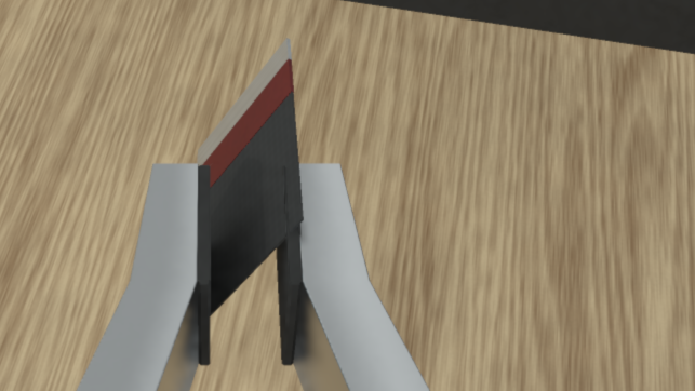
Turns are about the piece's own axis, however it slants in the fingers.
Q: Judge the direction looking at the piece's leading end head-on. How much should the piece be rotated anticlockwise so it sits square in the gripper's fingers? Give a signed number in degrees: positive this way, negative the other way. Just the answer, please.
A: -28
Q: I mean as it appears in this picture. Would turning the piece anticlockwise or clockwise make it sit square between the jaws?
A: anticlockwise
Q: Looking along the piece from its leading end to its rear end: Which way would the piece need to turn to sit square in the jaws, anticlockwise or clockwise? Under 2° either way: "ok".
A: clockwise
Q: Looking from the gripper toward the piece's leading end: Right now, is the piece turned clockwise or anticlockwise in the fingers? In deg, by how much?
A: 28° clockwise
